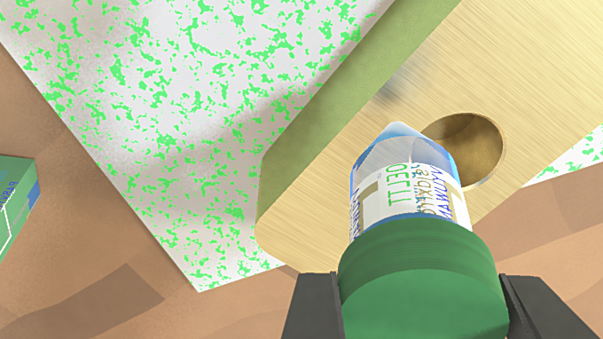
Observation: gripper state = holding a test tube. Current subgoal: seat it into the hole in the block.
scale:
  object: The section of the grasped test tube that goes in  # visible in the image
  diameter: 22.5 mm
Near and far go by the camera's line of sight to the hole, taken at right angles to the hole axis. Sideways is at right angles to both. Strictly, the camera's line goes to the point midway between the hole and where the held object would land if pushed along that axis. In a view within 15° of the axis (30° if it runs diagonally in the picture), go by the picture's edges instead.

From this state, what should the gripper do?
Swing the test tube's rear end 3.6 degrees to the right, pivoting on its tip. Shift the test tube 12 mm to the right and 18 mm away from the viewer. Then slide it straight in.
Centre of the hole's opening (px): x=457, y=155
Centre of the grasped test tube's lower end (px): x=396, y=131
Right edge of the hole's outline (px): x=503, y=140
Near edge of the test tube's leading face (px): x=393, y=121
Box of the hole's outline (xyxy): [411, 115, 503, 191]
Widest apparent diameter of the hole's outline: 94 px
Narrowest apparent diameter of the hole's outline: 72 px
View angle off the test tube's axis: 31.6 degrees
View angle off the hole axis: 35.3 degrees
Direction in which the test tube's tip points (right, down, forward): [0.12, -0.64, 0.76]
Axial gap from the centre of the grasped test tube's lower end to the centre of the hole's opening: 9 mm
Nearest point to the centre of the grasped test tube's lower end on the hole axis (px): x=464, y=173
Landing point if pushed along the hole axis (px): x=392, y=114
